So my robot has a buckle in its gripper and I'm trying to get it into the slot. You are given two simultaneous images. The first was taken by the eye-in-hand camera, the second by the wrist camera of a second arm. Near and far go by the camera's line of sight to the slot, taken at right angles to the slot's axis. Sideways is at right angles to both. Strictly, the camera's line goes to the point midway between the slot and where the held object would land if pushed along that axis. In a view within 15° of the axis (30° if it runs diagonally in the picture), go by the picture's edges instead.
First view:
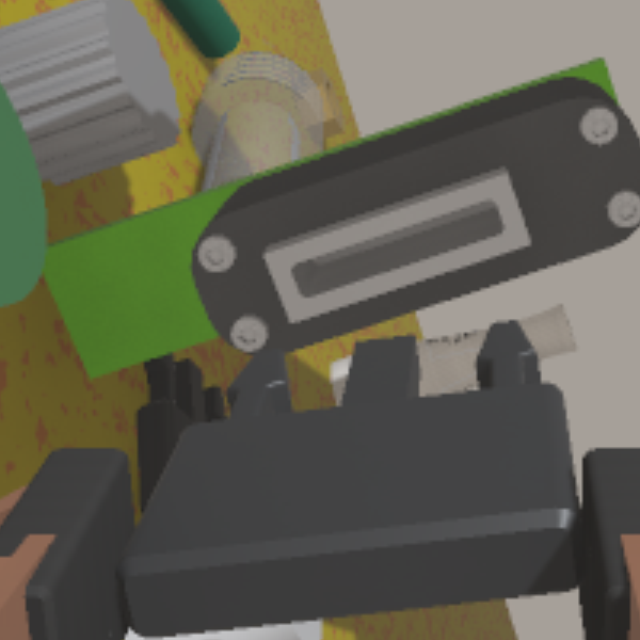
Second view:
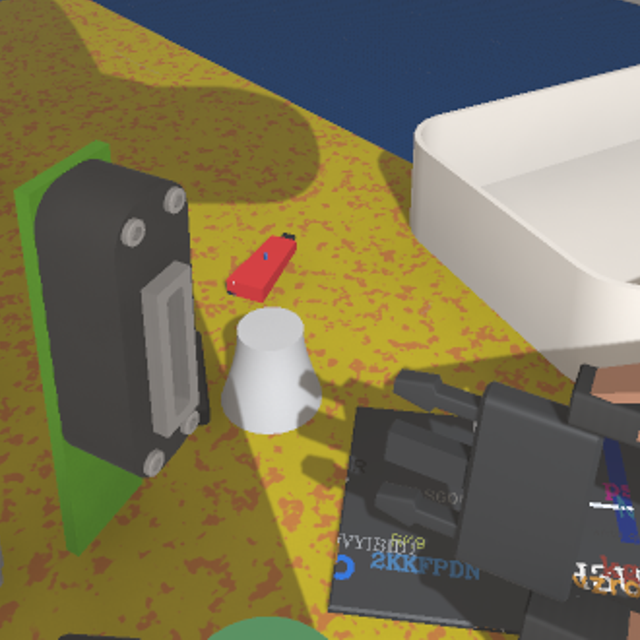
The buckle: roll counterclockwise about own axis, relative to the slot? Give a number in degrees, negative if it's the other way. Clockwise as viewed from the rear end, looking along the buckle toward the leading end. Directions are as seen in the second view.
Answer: -11.1

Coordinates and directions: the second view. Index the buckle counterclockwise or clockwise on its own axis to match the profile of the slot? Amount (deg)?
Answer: Counterclockwise, 11.1°

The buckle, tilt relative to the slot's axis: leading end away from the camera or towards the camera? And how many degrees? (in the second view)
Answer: Towards, 3.8°

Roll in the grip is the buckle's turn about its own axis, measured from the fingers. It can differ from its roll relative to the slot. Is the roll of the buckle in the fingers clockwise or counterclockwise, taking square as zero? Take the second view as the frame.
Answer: Counterclockwise

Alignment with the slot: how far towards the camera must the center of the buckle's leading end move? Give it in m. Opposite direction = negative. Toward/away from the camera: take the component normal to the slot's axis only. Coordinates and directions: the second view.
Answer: -0.0048

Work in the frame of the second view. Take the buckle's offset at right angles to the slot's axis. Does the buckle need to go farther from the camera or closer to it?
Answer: Farther from the camera, by 4.8 mm.
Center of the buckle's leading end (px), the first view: (388, 354)
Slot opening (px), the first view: (397, 249)
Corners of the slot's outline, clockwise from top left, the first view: (288, 266), (494, 197), (506, 232), (302, 300)
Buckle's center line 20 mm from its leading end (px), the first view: (372, 450)
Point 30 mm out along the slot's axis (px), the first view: (386, 317)
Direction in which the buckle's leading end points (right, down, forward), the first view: [0.00, -0.28, 0.96]
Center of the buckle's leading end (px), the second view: (388, 438)
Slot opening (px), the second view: (179, 353)
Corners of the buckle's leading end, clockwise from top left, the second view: (402, 367), (382, 493), (374, 507), (394, 379)
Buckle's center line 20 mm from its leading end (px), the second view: (486, 474)
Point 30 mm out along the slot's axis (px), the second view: (294, 397)
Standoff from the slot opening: 0.0535 m
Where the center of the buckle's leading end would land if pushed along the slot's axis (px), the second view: (168, 352)
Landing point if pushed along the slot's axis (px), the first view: (407, 220)

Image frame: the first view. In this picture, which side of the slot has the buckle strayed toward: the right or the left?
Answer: It has strayed toward the right.

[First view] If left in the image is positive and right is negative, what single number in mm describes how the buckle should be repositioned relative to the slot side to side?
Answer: +0.9 mm
